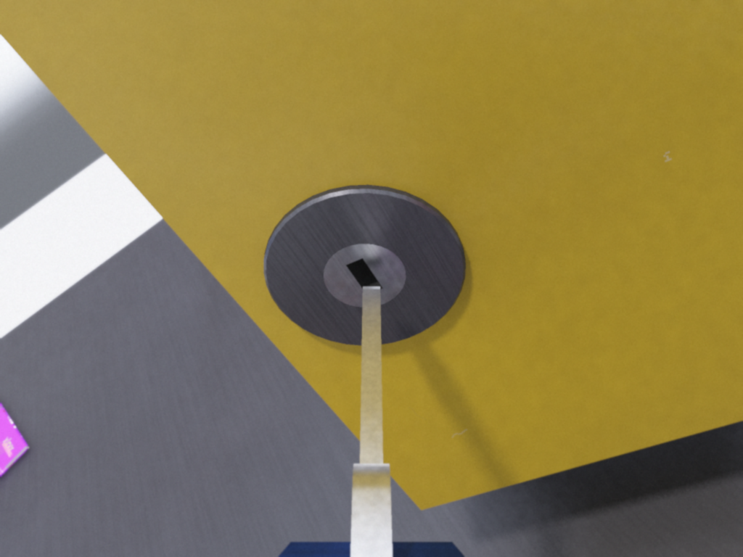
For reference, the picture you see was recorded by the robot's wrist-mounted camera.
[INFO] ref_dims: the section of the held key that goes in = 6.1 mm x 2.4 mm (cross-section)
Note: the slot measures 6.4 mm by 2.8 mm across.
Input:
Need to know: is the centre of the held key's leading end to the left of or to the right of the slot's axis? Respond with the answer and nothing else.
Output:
right

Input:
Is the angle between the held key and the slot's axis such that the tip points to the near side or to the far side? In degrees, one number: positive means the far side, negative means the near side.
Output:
0

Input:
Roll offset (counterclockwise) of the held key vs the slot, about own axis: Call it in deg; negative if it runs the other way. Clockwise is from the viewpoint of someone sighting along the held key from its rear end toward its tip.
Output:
-28

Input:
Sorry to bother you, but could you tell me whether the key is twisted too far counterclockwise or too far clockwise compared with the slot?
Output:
Clockwise

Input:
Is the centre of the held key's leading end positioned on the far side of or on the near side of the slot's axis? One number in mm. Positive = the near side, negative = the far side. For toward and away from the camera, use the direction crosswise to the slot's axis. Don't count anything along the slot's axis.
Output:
0.3
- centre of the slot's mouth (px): (364, 276)
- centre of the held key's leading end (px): (371, 291)
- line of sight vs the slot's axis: 40°
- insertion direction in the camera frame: [0.00, -0.64, 0.77]
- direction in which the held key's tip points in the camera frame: [0.00, -0.64, 0.77]
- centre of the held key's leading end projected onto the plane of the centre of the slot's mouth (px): (371, 275)
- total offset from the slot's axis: 1.0 mm
